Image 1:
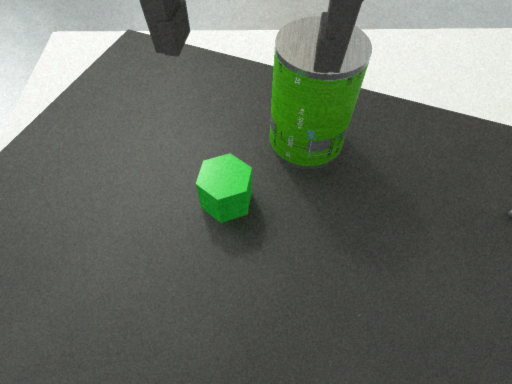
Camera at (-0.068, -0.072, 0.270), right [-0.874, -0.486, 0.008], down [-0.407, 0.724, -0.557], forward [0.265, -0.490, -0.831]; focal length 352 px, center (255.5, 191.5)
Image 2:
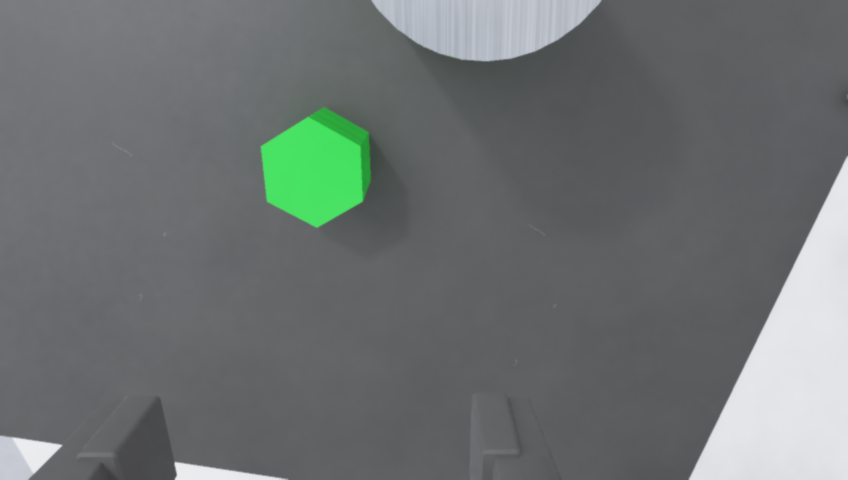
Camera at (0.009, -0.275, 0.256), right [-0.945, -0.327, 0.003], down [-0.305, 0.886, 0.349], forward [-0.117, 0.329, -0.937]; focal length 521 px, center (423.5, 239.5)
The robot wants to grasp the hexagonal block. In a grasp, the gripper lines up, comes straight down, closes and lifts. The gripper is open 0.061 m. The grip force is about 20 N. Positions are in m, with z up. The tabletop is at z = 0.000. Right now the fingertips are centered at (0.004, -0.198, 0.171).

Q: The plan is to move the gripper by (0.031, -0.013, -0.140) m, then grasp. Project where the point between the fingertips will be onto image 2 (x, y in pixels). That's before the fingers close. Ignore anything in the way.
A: (317, 172)

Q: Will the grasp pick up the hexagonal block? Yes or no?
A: Yes
